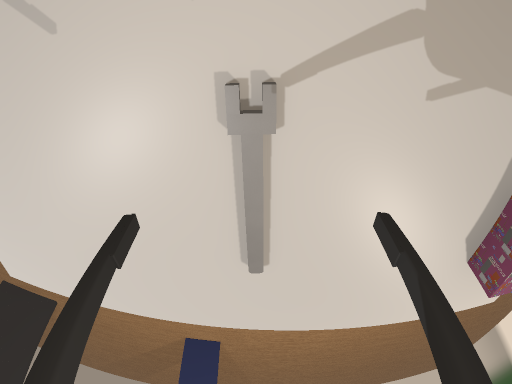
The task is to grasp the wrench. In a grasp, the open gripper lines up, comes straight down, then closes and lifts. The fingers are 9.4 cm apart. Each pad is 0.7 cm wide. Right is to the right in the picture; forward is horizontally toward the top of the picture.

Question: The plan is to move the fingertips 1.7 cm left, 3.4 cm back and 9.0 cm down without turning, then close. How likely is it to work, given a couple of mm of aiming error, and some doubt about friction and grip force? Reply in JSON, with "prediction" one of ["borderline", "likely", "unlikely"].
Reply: {"prediction": "likely"}

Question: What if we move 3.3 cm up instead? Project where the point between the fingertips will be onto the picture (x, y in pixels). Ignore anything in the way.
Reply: (256, 295)

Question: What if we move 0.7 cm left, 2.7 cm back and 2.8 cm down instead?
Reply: (243, 226)
